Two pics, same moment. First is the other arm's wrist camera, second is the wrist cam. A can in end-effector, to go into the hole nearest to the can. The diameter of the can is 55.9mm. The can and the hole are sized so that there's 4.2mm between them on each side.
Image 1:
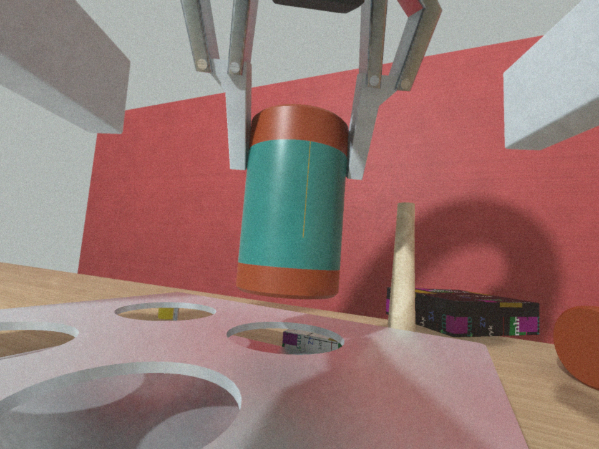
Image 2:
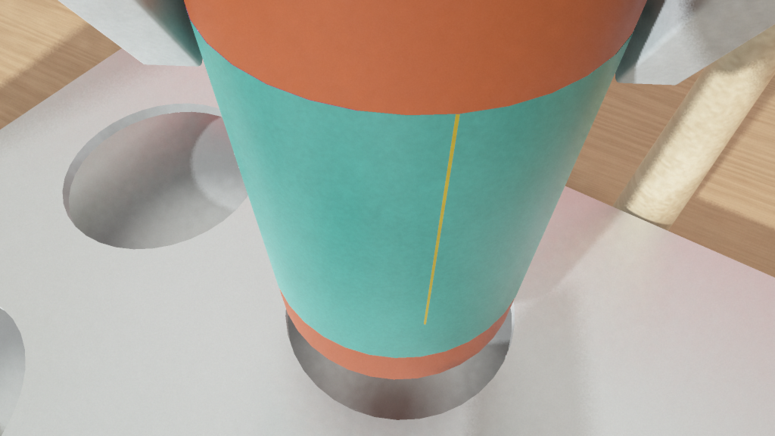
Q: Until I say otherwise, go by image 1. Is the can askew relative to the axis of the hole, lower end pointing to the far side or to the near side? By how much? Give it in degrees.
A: 0°
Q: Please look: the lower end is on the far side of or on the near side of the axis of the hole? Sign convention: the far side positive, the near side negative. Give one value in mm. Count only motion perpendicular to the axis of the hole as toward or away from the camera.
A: -3
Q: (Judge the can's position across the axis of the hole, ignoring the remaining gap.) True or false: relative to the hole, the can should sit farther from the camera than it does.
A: True
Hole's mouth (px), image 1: [285, 335]
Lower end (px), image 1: [287, 291]
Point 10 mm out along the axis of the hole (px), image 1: [287, 316]
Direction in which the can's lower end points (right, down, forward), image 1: [-0.08, 0.99, -0.10]
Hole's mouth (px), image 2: [400, 302]
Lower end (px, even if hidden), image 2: [397, 267]
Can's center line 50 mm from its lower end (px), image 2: [404, 113]
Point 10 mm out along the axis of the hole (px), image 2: [401, 285]
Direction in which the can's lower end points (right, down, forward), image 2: [-0.01, 0.58, 0.81]
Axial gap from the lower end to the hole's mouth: 24 mm
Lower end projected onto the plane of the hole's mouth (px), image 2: [395, 311]
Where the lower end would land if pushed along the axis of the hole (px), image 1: [283, 336]
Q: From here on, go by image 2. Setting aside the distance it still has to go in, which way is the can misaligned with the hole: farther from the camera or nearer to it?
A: Nearer
